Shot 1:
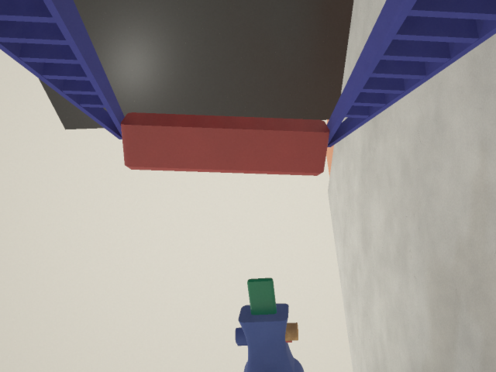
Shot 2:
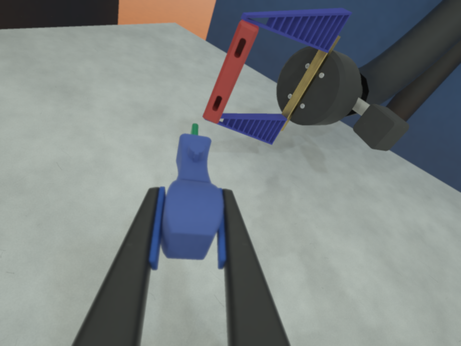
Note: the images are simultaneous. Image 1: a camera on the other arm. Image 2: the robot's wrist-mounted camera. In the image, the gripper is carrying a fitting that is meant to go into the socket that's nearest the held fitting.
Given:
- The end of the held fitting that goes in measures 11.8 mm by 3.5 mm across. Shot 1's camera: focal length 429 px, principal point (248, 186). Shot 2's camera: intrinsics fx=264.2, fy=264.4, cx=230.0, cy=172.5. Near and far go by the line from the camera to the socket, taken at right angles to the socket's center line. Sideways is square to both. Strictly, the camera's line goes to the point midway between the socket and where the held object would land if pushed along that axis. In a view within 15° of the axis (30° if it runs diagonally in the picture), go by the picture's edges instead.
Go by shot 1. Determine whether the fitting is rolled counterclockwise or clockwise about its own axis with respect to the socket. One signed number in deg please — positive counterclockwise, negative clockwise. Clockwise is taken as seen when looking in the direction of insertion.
+8
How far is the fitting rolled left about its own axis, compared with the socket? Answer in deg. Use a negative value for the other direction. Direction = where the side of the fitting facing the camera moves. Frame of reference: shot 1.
+8
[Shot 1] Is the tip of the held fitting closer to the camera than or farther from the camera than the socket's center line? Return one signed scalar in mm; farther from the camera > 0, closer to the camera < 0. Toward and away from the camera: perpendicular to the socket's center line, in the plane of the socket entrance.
+5
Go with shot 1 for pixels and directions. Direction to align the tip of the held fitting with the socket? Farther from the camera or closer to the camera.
closer
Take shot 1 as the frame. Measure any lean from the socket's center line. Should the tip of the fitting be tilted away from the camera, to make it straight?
No
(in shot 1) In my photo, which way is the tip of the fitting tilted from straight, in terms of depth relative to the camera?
Away from the camera
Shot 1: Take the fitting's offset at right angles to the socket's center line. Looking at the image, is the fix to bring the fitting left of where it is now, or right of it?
The fix is to bring it right.
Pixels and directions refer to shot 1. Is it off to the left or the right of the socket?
left
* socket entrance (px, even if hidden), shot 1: (277, 169)
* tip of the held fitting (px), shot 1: (259, 279)
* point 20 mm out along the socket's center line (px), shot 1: (273, 214)
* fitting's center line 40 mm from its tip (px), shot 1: (269, 358)
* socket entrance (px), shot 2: (216, 103)
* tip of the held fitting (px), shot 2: (194, 131)
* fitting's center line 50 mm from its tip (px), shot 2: (190, 206)
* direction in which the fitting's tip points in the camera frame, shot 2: [-0.06, -0.75, 0.66]
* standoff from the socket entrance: 57 mm
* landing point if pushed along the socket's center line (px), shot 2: (212, 97)
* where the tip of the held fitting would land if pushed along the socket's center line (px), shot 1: (269, 163)
